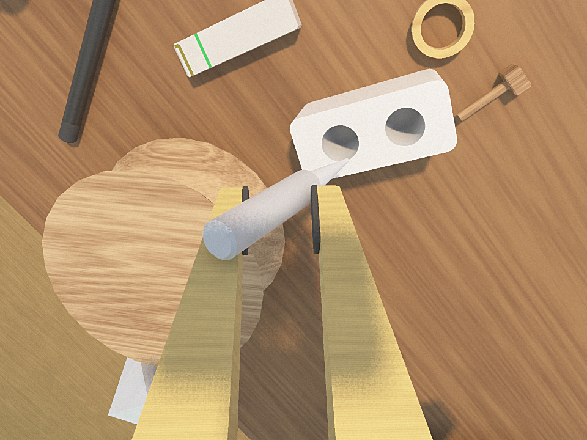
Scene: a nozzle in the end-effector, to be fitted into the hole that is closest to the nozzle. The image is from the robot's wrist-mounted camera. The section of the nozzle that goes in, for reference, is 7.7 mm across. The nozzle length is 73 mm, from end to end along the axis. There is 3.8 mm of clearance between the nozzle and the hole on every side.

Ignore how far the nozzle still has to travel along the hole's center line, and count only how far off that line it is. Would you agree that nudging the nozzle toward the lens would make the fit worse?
Yes
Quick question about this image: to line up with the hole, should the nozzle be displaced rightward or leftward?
It should be displaced leftward.
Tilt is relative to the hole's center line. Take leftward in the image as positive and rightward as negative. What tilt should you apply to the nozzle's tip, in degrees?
20.5°
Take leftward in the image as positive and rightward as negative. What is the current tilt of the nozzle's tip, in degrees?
-20.5°
